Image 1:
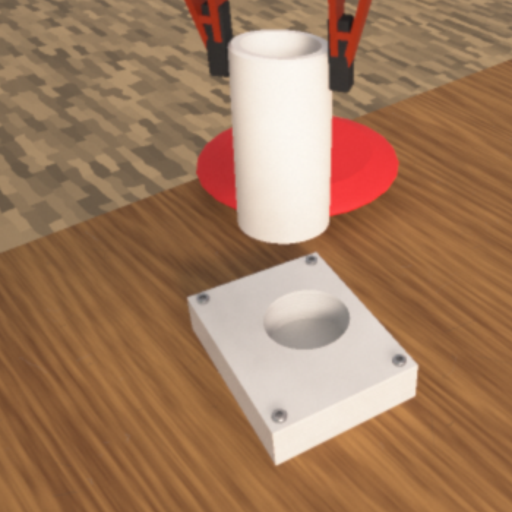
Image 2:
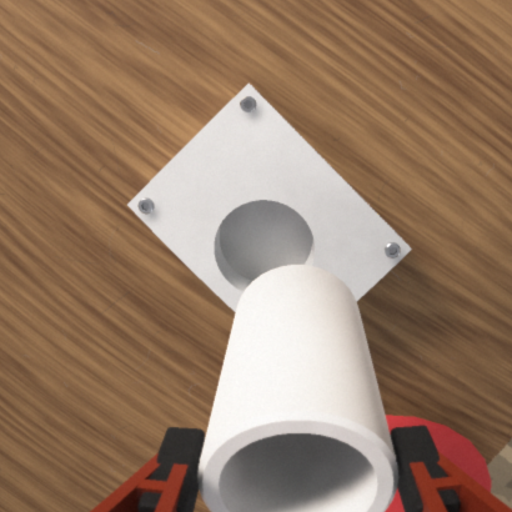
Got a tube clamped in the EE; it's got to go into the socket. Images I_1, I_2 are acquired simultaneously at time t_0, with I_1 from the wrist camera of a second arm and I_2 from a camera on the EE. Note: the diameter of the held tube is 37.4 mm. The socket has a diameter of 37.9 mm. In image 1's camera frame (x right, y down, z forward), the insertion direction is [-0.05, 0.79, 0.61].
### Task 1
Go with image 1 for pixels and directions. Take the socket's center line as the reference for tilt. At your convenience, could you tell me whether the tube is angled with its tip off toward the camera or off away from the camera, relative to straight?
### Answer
Toward

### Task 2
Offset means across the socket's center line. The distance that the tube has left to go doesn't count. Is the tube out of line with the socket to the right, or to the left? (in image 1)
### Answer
left

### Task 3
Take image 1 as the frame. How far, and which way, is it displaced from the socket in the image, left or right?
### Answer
7.2 mm left

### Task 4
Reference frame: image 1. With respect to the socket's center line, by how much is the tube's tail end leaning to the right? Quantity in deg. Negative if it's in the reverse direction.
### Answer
3

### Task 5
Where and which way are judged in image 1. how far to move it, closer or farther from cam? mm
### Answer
closer, 14.9 mm
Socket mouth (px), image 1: (306, 318)
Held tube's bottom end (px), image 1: (283, 219)
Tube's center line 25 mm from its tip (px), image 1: (283, 164)
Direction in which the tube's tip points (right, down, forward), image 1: [-0.08, 0.84, 0.54]
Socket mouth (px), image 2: (264, 249)
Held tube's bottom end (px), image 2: (297, 321)
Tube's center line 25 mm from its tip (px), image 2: (297, 363)
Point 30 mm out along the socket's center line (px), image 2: (260, 272)
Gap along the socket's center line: 4.35 cm
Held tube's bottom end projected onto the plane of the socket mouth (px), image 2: (295, 279)
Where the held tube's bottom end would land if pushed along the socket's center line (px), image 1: (289, 297)

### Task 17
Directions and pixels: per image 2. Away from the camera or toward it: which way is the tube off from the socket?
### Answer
away

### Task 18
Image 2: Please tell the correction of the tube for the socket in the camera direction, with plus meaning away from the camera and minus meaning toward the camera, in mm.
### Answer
-11.1 mm
